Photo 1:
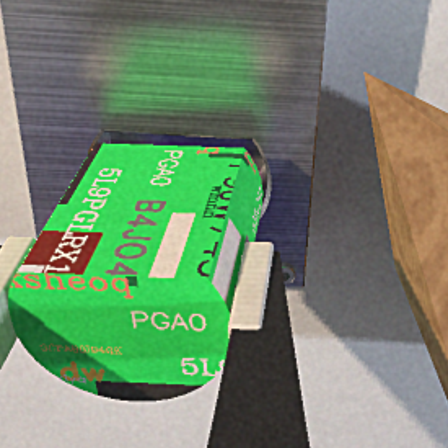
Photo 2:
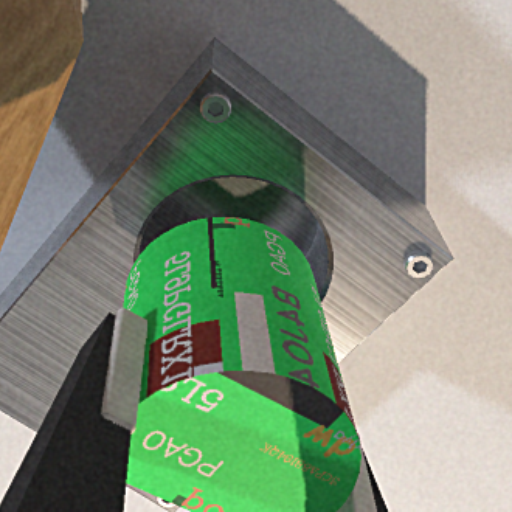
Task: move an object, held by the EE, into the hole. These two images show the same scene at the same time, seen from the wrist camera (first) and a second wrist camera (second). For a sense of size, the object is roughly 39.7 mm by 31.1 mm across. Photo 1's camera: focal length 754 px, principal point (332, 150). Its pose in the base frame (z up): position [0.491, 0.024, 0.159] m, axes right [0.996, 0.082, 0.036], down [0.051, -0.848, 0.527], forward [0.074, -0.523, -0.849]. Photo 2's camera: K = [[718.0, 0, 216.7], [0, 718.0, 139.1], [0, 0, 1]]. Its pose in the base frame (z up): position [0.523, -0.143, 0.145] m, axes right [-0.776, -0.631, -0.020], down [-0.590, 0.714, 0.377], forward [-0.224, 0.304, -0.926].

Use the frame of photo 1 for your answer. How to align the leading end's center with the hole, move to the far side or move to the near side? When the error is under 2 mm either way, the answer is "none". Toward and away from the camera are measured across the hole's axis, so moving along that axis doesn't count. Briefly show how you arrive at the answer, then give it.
Photo 1: leading end at (174, 189), hole at (179, 182)
Photo 2: leading end at (220, 299), hole at (233, 265)
Let g be the gap along the axis, d the offset away from photo 1's camera, and s the offset to the right in photo 1
s ≈ -0.6 mm
In photo 1 it looks 1.6 mm out along the axis: 0.58 g + 0.82 d = 1.6
In photo 2 it looks 6.8 mm out along the axis: 0.53 g - 0.52 d - 0.67 s = 6.8
Solving: g = 8.3 mm, d = -3.9 mm
Final answer: far side

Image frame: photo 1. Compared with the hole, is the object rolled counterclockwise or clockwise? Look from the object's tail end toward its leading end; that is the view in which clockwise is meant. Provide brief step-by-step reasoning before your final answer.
Across its leading end, its midline runs from (87, 185) to (262, 192)
Matched to the hole, that would run from (86, 180) to (262, 197)
So it's rolled about 4° counterclockwise
Final answer: counterclockwise

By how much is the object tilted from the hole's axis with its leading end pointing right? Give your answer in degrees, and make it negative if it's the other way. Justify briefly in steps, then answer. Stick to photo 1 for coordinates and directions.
Leading end at (174, 189)
30 mm back along its center line: (139, 278)
If it were straight, that would be at (152, 279)
The difference has a component of 12.7 px left
At about 5.38 px/mm, that's 12.7 / 5.38 = 2.4 mm
Its tail end leans asin(2.4 / 30) = 5° that way, so its leading end points right
Final answer: +5
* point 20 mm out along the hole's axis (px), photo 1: (166, 235)
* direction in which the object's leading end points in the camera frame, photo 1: [0.05, -0.52, 0.85]
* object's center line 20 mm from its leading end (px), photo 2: (225, 367)
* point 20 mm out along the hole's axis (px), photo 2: (233, 322)
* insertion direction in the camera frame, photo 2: [0.02, -0.38, 0.93]
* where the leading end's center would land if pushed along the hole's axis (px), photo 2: (221, 276)
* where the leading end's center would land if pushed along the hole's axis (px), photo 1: (179, 168)

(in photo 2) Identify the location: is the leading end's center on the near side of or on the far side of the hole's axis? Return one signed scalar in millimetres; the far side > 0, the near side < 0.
+2.9

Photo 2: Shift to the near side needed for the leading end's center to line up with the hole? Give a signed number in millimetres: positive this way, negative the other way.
+2.9
